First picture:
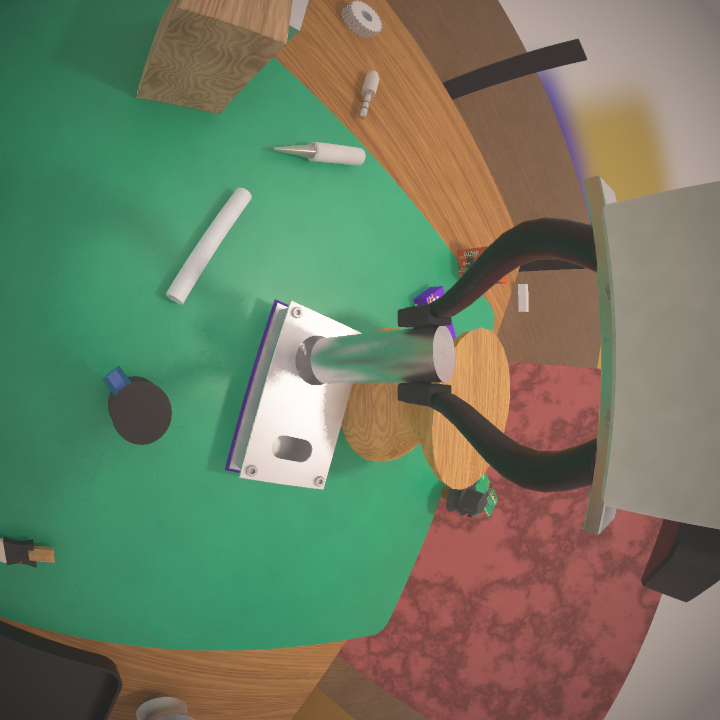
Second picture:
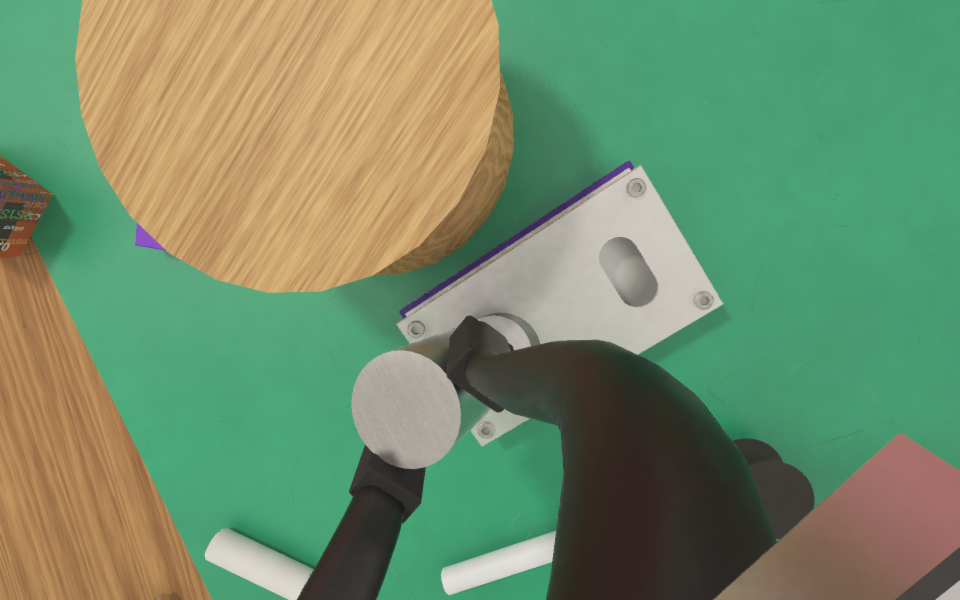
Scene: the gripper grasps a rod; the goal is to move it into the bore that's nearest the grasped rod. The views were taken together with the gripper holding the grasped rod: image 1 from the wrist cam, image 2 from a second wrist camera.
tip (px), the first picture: x=326, y=360
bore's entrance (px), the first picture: x=317, y=360
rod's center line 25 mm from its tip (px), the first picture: x=362, y=358
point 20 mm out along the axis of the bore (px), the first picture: x=337, y=362
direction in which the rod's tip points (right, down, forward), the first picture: [-0.79, 0.05, 0.61]
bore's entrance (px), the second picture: x=500, y=351
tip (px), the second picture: x=495, y=352
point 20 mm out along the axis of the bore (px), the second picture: x=500, y=369
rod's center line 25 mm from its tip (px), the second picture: x=472, y=367
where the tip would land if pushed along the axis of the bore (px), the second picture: x=495, y=348
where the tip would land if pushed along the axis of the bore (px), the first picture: x=321, y=360

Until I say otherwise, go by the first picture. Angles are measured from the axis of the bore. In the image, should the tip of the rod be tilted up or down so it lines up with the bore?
up

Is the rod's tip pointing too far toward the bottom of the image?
Yes

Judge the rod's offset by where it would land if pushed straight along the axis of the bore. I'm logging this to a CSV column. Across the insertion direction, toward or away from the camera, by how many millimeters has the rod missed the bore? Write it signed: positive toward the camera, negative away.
-2.4

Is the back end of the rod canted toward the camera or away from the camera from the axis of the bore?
away

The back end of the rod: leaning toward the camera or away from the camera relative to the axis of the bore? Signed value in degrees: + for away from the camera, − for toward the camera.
15.0
